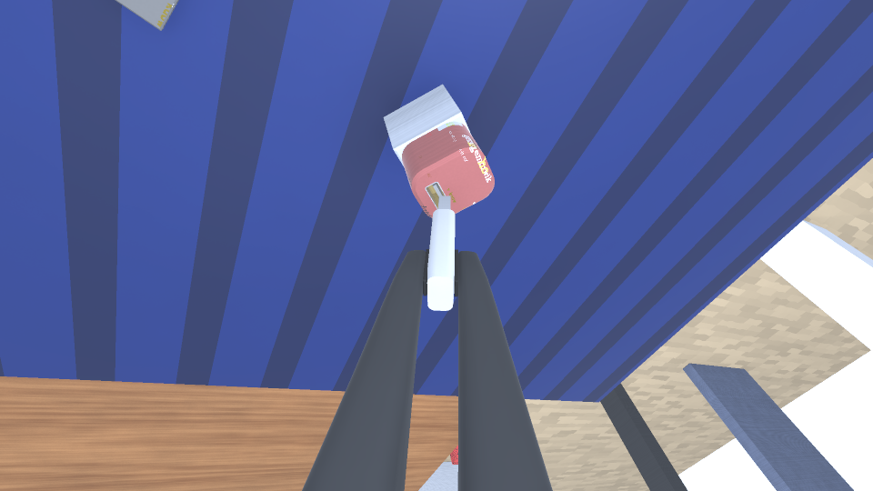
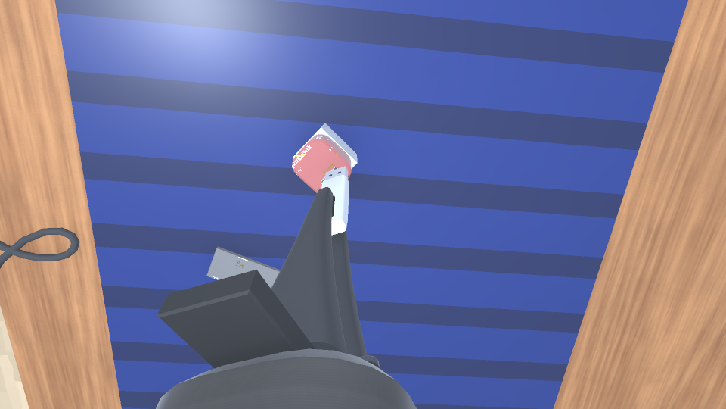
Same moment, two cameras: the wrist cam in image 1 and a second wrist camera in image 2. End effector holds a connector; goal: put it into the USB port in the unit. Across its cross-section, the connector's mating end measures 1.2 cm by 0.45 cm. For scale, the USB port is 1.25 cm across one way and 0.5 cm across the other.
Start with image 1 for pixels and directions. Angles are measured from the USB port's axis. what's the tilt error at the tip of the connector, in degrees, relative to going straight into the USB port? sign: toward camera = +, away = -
-11°
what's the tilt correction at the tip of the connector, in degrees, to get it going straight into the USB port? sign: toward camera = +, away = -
+11°
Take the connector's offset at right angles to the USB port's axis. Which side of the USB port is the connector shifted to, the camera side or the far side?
The far side, 5.0 mm.
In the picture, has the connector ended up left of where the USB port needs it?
No
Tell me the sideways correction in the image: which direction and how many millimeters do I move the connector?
Left, 0.6 mm
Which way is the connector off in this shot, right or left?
It's off to the right.
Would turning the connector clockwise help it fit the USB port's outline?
No.
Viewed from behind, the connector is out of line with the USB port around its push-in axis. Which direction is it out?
Clockwise
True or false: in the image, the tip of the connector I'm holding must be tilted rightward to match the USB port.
False
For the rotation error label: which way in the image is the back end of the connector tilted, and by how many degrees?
Left, 12°
